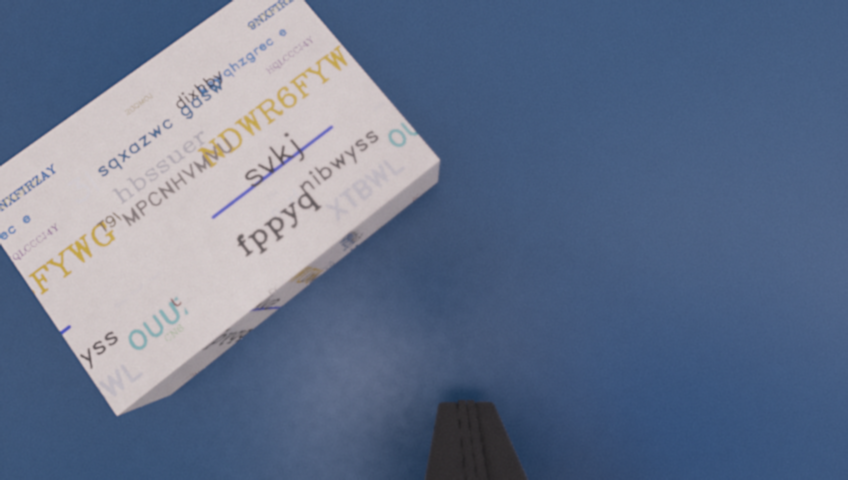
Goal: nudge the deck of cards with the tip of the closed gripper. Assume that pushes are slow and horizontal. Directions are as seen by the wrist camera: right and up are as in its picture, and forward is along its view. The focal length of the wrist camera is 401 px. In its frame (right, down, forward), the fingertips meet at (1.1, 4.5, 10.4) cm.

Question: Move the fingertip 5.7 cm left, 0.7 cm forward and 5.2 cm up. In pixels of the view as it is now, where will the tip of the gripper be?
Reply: (259, 214)

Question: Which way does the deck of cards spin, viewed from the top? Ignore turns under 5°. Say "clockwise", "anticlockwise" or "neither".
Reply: neither

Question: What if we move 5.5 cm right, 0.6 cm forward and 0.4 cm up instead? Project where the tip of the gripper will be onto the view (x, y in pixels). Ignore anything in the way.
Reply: (662, 391)
